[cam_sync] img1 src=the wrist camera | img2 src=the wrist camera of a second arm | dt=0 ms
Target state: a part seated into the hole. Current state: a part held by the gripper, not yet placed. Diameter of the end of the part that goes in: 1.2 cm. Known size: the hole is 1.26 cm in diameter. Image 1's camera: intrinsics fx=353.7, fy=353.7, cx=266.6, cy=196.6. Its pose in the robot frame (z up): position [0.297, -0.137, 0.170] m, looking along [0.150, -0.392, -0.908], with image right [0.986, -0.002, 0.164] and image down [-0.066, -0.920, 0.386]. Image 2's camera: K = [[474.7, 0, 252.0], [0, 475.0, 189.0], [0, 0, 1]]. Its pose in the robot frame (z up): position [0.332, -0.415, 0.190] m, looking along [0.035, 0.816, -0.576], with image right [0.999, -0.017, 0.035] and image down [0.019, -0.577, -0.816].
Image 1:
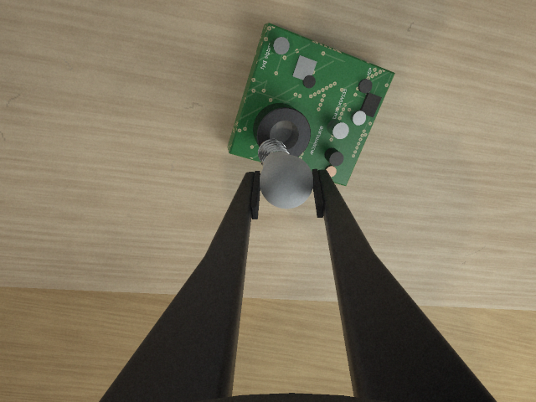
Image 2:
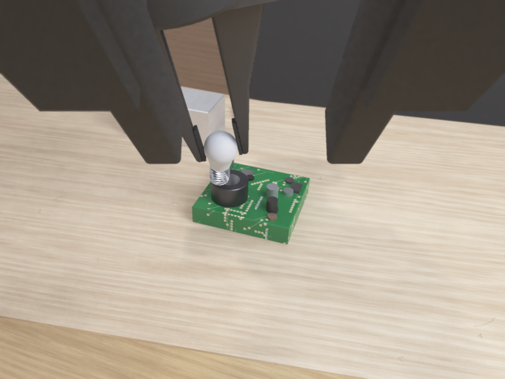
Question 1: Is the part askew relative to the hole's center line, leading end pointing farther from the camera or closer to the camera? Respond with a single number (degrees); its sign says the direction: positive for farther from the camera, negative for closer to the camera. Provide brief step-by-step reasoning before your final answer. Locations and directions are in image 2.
If it were straight, the part would be seen about 56° from end-on
It's seen about 45° from end-on
Its rear end leans 56 - 45 = 11° closer to the camera, so its leading end points farther from the camera
Answer: 11
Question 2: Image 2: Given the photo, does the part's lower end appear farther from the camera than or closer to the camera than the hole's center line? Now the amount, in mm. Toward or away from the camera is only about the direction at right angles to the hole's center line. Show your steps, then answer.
Image 2: leading end at (219, 178), hole at (229, 179)
Image 1: leading end at (271, 151), hole at (284, 135)
Let g be the gap along the axis, d the offset away from image 2's camera, and s the offset to the right in image 2
s ≈ -6.3 mm
In image 2 it looks 0.3 mm out along the axis: 0.83 g + 0.56 d + 0.01 s = 0.3
In image 1 it looks 1.1 mm out along the axis: 0.31 g - 0.72 d + 0.62 s = 1.1
Solving: g = 4.0 mm, d = -5.2 mm
Answer: closer, 5.2 mm
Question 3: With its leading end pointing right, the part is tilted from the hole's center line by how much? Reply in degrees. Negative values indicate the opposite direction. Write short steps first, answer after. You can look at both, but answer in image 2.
Leading end at (219, 178)
30 mm back along its center line: (221, 140)
If it were straight, that would be at (219, 134)
The difference has a component of 2.2 px right
At about 1.79 px/mm, that's 2.2 / 1.79 = 1.2 mm
Its rear end leans asin(1.2 / 30) = 2° that way, so its leading end points left
Answer: -2
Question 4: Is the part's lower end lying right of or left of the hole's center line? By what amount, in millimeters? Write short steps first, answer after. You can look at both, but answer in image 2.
Leading end at (219, 178), hole at (229, 179)
Gap along the axis ≈ 4.0 mm
Pushed straight in, it lands at (219, 184)
Its miss has a component of 10.4 px left
Scale that way ≈ 1.64 px/mm
Offset = 10.4 / 1.64 = 6.3 mm
Answer: left, 6.3 mm
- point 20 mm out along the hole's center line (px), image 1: (295, 147)
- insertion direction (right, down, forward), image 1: [-0.16, -0.39, 0.91]
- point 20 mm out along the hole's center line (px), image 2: (230, 151)
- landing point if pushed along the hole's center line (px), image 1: (269, 148)
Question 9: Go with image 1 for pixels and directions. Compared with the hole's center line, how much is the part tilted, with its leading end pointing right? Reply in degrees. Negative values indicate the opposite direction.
-3
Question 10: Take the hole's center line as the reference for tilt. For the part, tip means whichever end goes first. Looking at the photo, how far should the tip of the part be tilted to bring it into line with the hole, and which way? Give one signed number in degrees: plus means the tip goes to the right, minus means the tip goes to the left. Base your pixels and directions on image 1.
3°
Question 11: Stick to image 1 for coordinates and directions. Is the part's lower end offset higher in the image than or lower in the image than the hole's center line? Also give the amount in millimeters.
lower, 5.4 mm
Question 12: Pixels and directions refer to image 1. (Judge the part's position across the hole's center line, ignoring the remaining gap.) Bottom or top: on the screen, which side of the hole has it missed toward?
bottom
